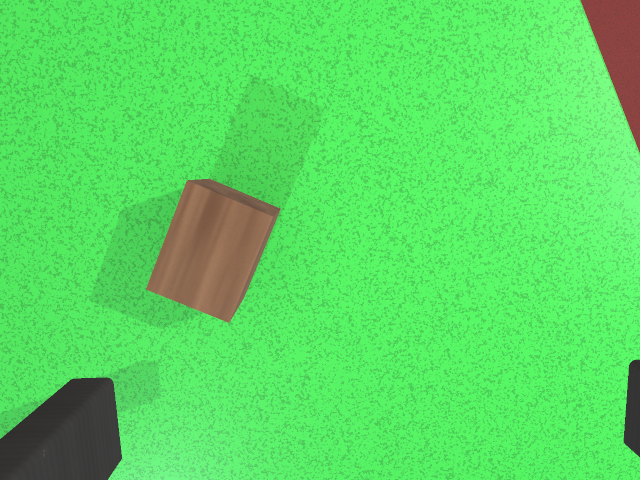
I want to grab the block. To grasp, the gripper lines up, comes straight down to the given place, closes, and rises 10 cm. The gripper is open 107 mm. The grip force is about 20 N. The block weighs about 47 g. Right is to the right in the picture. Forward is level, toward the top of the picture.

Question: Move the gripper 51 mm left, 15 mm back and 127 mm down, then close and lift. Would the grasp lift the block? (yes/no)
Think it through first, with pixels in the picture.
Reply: Open fingertips: (130, 308) and (346, 300)
Their height above the table: 14 mm
Way in: clear.
The fingers overlap it by 25 mm from their tips.
They meet a corner or a slope.
That's too steep for friction to hold.
Answer: no
